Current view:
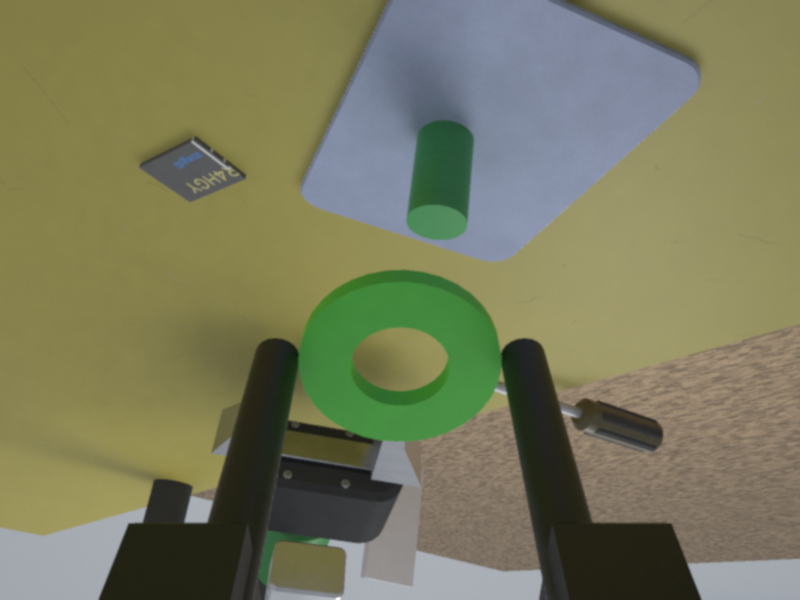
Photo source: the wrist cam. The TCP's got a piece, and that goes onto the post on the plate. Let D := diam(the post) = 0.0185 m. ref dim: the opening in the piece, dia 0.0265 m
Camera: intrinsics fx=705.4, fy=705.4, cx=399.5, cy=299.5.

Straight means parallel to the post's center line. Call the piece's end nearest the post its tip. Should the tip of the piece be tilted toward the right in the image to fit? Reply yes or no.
yes

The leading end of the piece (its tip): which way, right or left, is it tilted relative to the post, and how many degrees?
Left, 4.7°

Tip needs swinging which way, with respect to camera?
Toward the camera.

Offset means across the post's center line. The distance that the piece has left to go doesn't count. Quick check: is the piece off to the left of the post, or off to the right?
It's off to the left.
